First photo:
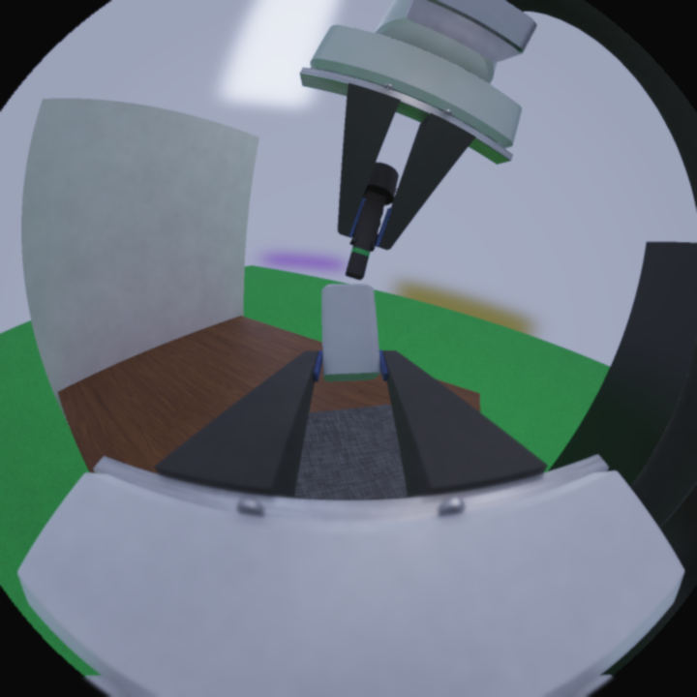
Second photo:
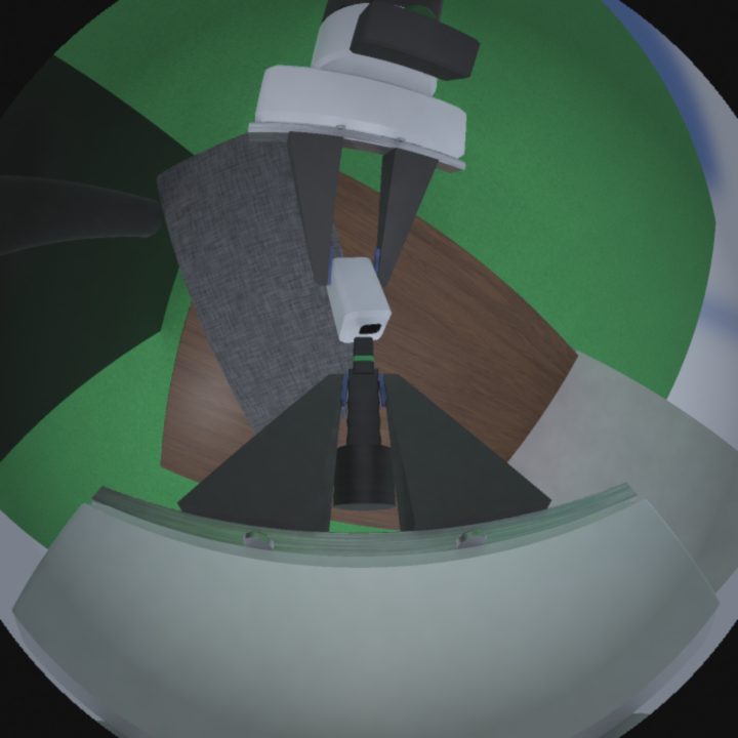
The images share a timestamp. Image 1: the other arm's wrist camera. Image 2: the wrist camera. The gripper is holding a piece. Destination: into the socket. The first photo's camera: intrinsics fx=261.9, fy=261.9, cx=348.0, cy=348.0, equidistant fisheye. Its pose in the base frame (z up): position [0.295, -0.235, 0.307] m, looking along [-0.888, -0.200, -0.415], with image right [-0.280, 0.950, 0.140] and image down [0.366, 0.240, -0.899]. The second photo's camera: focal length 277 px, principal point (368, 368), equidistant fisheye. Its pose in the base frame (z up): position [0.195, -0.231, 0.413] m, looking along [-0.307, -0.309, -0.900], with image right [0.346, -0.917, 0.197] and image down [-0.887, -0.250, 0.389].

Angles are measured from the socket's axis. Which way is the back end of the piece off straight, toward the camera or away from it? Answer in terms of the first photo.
Toward the camera, by 7°.
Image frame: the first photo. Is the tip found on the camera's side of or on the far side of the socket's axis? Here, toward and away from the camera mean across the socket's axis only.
Camera's side
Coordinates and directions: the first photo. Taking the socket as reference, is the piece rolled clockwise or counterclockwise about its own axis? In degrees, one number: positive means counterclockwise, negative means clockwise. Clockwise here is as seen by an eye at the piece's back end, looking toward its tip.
11
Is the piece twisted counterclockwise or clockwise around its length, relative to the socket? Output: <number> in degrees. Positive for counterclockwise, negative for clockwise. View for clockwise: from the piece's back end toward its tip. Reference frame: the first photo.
11
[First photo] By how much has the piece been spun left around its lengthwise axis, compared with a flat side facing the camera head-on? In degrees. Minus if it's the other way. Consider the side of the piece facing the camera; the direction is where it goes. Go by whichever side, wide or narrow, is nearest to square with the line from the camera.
-9
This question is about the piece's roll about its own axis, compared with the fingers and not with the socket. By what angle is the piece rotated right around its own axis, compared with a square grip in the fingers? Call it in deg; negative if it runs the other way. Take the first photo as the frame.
0
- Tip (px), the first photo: (354, 276)
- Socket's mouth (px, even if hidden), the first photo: (341, 293)
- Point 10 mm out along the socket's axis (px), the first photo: (341, 276)
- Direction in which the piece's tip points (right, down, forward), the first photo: [-0.24, 0.96, -0.12]
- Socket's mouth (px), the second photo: (370, 329)
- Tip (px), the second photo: (363, 341)
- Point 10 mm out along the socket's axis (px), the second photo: (375, 345)
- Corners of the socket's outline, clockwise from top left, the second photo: (361, 325), (381, 323), (378, 332), (358, 334)
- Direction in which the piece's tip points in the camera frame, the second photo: [-0.01, -0.80, 0.60]
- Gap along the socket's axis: 9 mm
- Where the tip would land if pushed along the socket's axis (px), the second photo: (359, 327)
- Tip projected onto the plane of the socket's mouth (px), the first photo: (355, 291)
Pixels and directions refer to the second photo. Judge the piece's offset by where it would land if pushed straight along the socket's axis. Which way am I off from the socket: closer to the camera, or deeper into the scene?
Closer to the camera.
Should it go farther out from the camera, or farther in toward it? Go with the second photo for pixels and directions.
Farther out from the camera, 5 mm.
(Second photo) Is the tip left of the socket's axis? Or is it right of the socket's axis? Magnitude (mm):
Left, 5 mm
